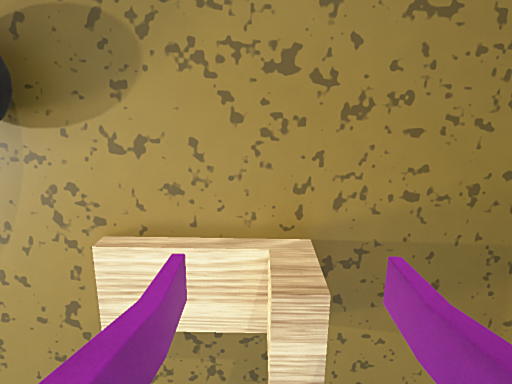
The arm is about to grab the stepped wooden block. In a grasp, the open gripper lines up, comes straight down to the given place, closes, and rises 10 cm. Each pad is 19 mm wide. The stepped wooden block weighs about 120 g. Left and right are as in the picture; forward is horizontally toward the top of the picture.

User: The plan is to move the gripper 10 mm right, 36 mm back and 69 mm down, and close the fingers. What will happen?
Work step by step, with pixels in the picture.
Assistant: Open fingertips: [230, 275] and [354, 277]
Their height above the table: 27 mm
Way in: clear.
The fingers overlap it by 38 mm from their tips.
Width at the pads: 26 mm
Once gripped, the pads press on it head-on.
Weight: about 120 g
Center of mass: [236, 296], 37 mm horizontally from the middle of where it's gripped
The pads can hold that.
Answer: It's held firmly, and lifts cleanly.
